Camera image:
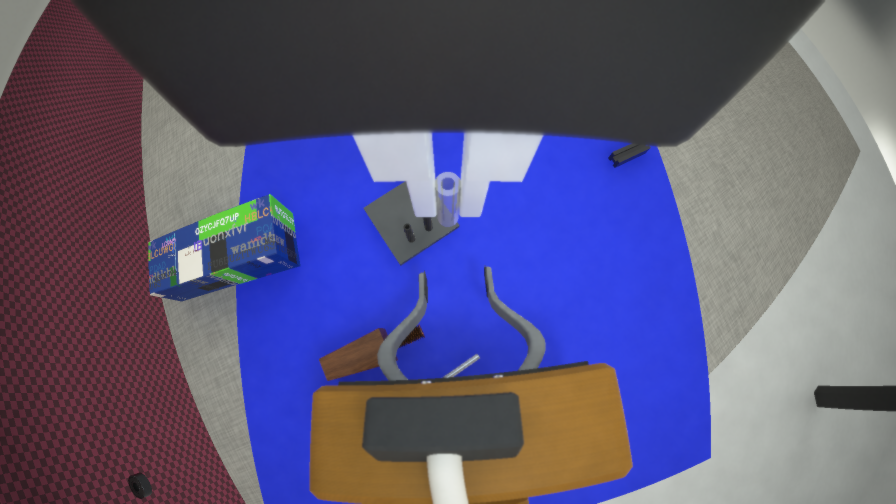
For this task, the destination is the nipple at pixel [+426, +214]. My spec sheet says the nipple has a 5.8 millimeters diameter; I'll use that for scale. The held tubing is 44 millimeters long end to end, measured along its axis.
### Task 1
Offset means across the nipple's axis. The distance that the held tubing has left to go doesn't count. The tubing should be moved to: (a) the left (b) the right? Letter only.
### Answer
a

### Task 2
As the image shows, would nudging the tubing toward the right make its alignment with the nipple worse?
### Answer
Yes

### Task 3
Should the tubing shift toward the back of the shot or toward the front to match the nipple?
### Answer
Toward the back
